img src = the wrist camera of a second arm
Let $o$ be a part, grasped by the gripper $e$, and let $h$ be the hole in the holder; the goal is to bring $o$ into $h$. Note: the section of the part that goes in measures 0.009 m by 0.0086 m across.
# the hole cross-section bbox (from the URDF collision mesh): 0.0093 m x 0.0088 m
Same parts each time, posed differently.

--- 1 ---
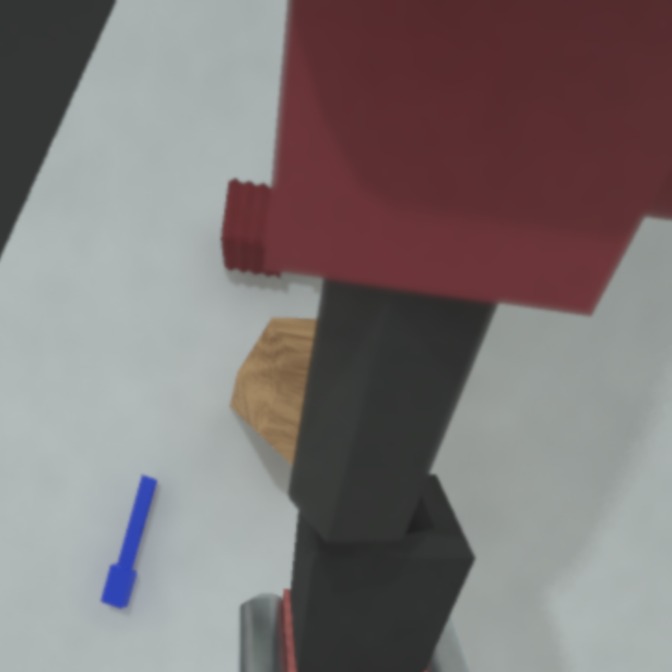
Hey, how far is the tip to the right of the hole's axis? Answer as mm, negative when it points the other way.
-2.5
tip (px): (349, 510)

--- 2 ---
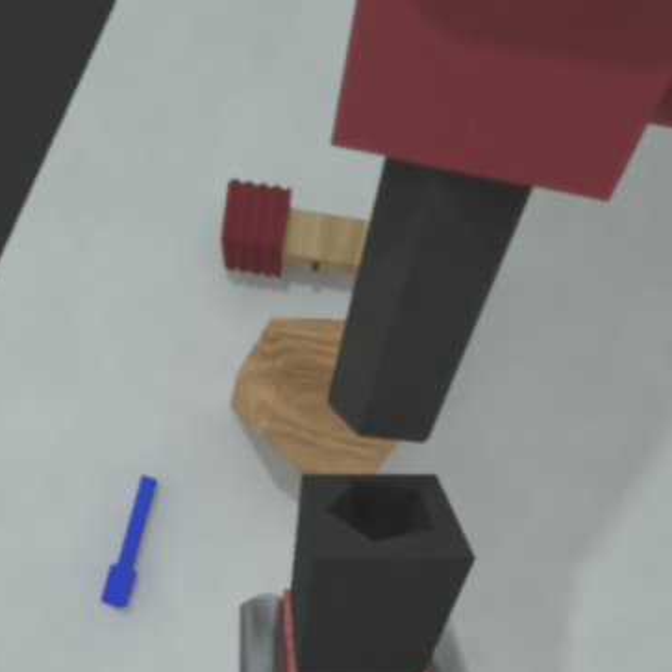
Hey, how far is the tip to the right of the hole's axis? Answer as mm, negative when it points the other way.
-1.7
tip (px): (381, 418)

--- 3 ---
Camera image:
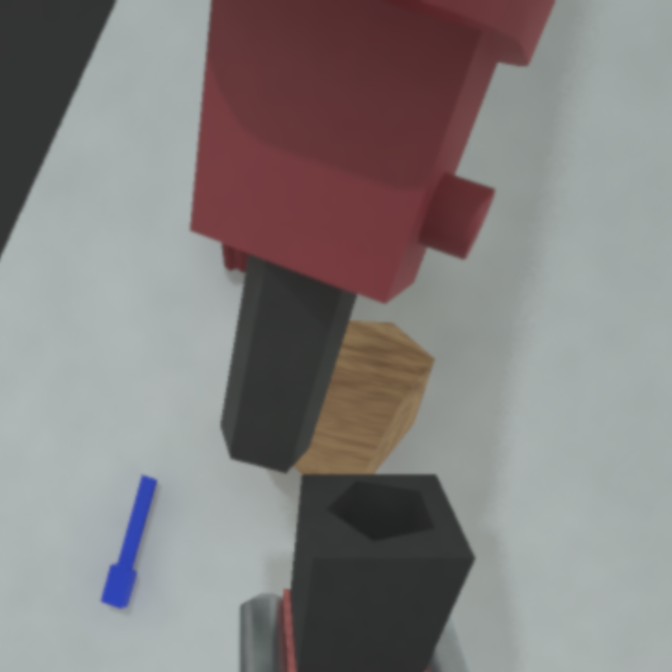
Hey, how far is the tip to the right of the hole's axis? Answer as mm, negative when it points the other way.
-11.5
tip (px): (262, 448)

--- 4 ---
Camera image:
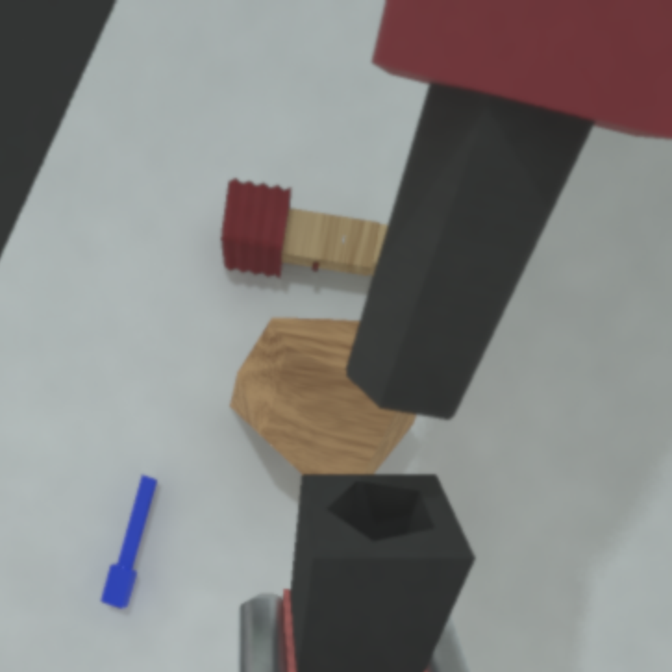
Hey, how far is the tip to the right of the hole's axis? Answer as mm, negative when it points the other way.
-0.5
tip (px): (403, 393)

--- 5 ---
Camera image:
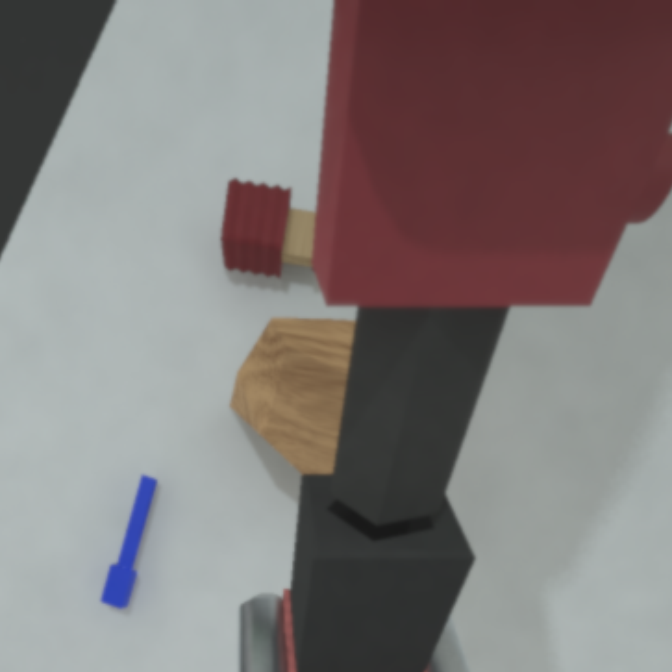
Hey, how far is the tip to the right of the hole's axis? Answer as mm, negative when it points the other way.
0.0
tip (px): (385, 495)

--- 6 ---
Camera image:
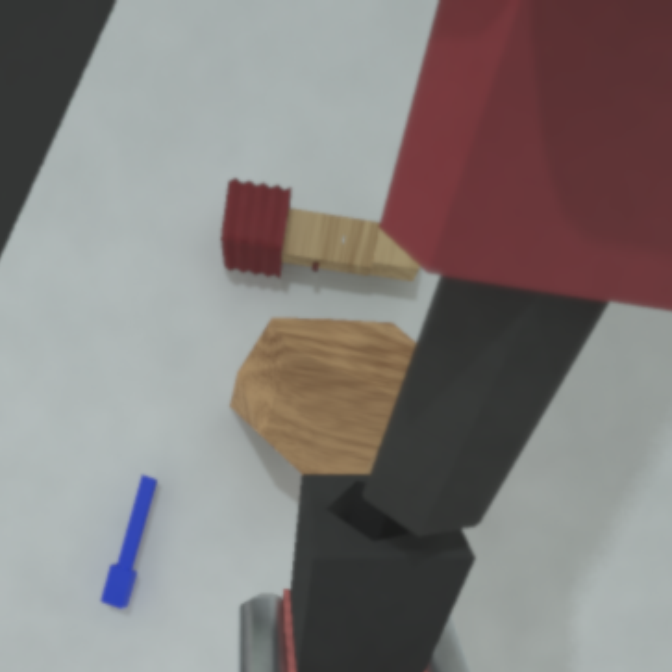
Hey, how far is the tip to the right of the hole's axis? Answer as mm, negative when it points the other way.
2.8
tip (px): (418, 503)

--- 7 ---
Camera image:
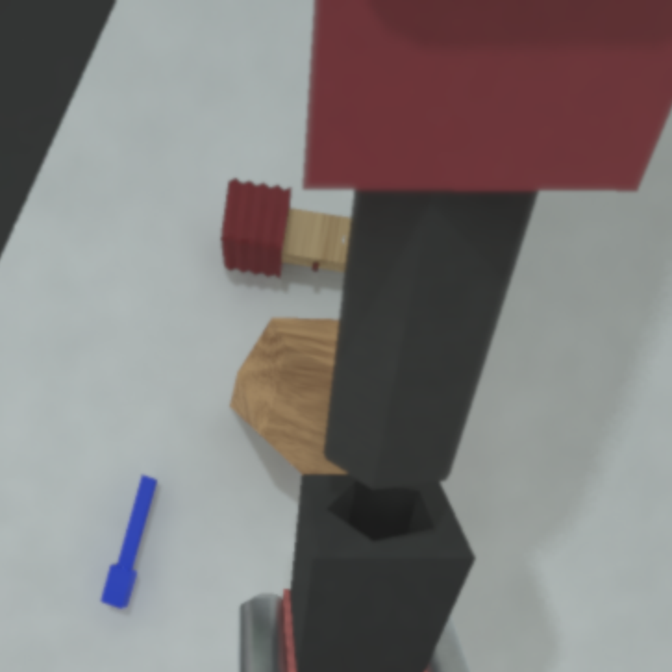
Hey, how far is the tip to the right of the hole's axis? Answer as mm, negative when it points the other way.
-0.4
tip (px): (387, 462)

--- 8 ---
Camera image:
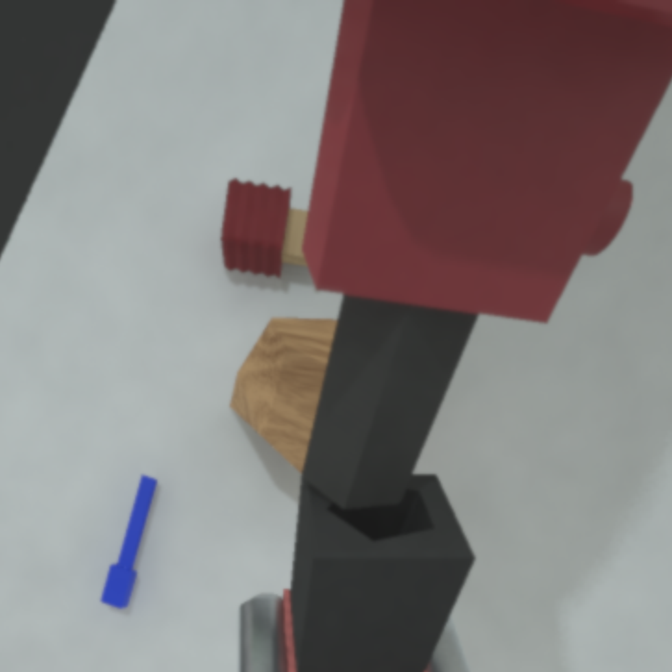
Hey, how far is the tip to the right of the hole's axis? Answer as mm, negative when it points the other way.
-3.0
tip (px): (352, 483)
